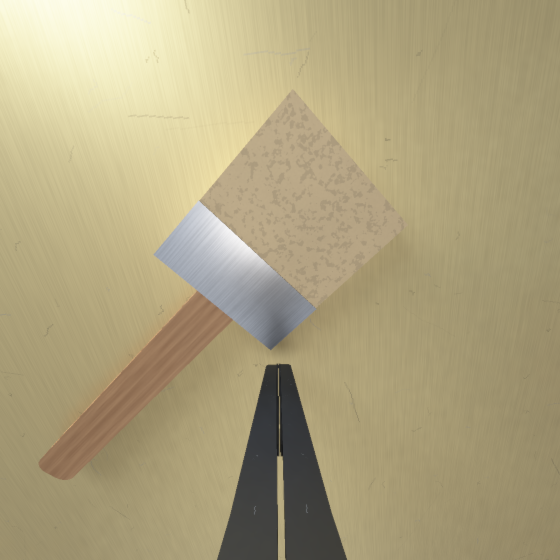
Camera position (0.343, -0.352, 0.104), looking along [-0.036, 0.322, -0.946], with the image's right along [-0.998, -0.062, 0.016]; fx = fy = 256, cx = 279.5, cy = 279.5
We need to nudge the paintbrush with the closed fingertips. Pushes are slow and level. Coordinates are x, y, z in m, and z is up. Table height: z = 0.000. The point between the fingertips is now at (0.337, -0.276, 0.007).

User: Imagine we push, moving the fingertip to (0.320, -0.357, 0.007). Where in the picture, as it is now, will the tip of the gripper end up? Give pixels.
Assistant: (341, 180)

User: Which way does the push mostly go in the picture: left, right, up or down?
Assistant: up

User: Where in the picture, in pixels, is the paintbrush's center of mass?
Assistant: (215, 303)

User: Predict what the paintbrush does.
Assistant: It slides, and turns counterclockwise by about 15° (seen from above).
